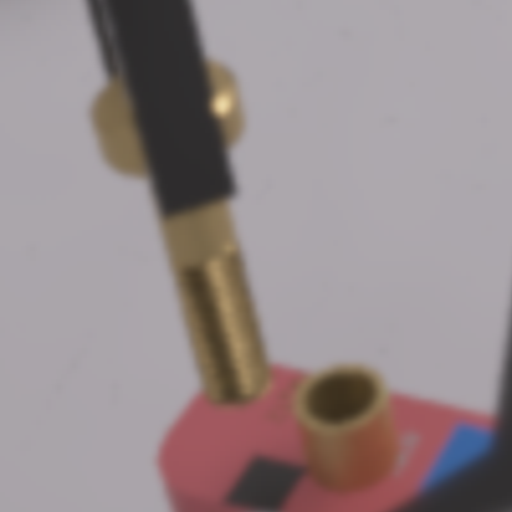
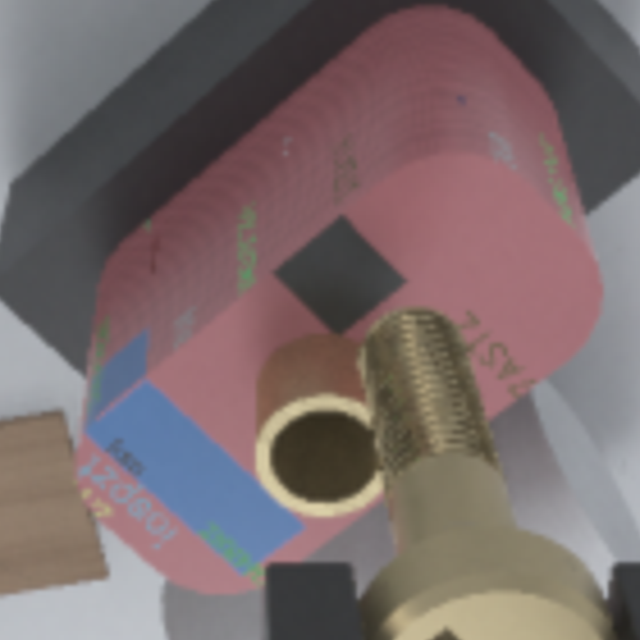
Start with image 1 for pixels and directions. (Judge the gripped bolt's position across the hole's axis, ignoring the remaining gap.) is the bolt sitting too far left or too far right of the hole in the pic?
too far left
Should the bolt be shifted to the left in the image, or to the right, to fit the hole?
It should be shifted to the right.
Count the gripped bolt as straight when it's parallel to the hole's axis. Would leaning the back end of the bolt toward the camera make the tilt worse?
No
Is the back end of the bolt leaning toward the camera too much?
No
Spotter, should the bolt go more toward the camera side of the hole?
Yes
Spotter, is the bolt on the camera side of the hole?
No
